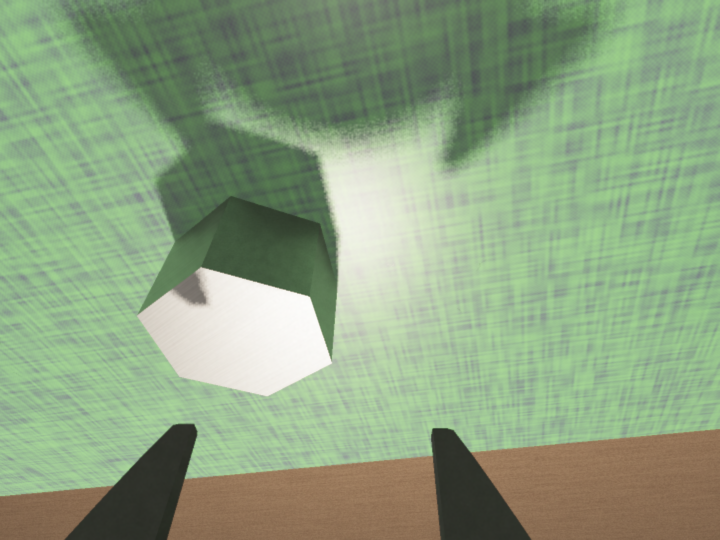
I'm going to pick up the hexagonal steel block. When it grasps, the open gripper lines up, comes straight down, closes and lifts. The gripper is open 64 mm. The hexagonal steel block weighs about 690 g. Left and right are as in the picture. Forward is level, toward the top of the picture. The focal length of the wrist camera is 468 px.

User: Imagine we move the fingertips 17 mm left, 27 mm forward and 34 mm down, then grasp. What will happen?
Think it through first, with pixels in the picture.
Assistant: Open fingertips: (147, 270) and (368, 272)
Their height above the table: 31 mm
Way in: clear.
The fingers overlap it by 5 mm from their tips.
They meet a corner or a slope.
That's too steep for friction to hold.
Answer: It slips out as the fingers close.
